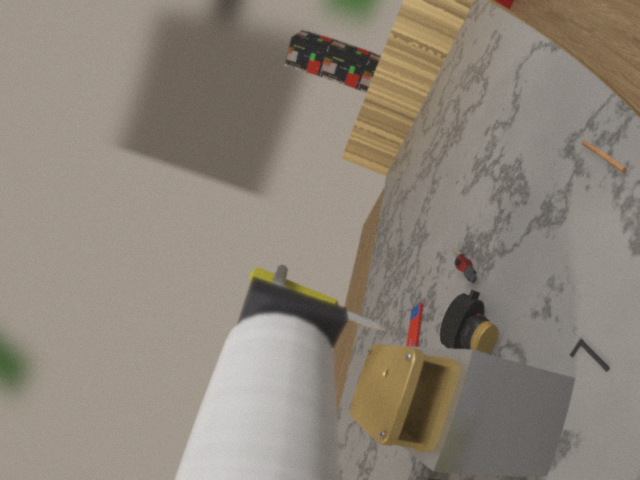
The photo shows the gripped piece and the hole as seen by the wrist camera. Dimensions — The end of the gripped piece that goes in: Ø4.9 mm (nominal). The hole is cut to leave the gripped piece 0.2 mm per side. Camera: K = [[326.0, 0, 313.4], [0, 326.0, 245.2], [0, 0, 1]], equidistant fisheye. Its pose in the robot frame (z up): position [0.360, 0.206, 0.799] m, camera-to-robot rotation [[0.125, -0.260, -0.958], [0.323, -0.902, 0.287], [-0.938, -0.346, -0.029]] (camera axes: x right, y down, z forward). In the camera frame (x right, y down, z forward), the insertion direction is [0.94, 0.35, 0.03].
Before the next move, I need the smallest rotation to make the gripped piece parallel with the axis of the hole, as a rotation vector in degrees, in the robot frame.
[4, 11, 0]
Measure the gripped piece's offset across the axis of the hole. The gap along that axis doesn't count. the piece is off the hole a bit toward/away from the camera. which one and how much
away, 11.3 mm
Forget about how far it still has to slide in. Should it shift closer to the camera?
Yes
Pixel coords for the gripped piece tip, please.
(385, 329)
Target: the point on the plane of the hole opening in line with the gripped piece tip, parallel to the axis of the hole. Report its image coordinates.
(392, 331)
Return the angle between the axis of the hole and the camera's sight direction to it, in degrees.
69.1
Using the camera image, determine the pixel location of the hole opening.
(385, 372)
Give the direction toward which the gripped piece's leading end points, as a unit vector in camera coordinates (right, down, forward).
[0.92, 0.36, -0.18]
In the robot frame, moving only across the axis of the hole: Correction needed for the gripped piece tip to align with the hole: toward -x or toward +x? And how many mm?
10.0 mm +x
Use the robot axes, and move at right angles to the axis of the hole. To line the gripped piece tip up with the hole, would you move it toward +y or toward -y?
-y
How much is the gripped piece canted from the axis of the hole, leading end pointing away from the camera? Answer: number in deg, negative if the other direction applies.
-11.7
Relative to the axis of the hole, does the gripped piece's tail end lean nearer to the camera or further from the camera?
Further
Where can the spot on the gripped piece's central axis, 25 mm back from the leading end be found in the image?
(346, 314)
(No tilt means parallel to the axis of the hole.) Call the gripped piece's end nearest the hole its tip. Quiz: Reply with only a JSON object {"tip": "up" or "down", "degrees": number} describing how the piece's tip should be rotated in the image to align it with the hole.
{"tip": "up", "degrees": 3.8}
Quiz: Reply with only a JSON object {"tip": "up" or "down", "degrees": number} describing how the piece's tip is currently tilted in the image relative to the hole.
{"tip": "down", "degrees": 3.8}
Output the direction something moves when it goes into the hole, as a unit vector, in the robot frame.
[0.00, 0.00, -1.00]
